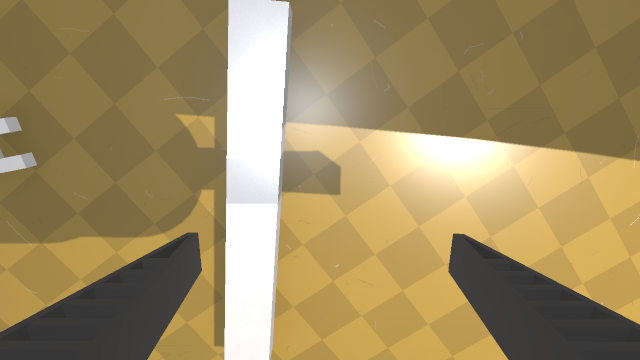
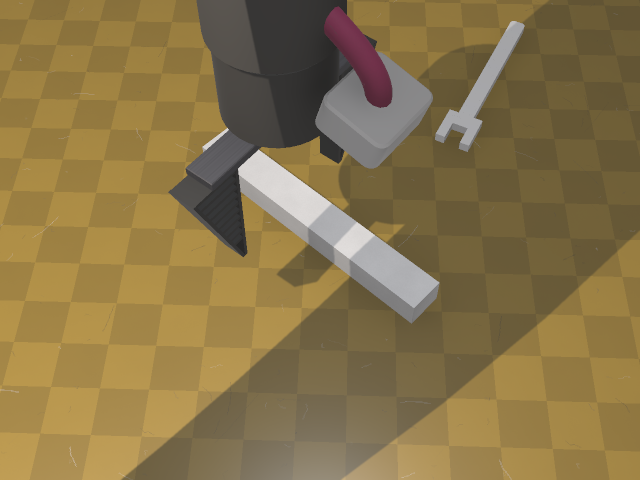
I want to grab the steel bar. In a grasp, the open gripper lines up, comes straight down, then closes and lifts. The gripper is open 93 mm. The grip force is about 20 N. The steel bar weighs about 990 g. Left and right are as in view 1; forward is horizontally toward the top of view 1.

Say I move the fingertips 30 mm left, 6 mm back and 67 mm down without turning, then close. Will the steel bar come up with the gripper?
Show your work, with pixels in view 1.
Open fingertips: (188, 204) and (351, 205)
Their height above the table: 13 mm
Way in: clear.
The fingers overlap it by 8 mm from their tips.
Width at the pads: 28 mm
Once gripped, the pads press on it head-on.
Weight: about 990 g
Center of mass: (255, 207), 3 mm horizontally from the middle of where it's gripped
The pads can hold that.
Answer: Yes

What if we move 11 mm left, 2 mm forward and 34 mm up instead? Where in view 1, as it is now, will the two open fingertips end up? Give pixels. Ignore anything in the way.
(113, 305) and (459, 306)

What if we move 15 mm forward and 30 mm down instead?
(219, 188) and (428, 189)
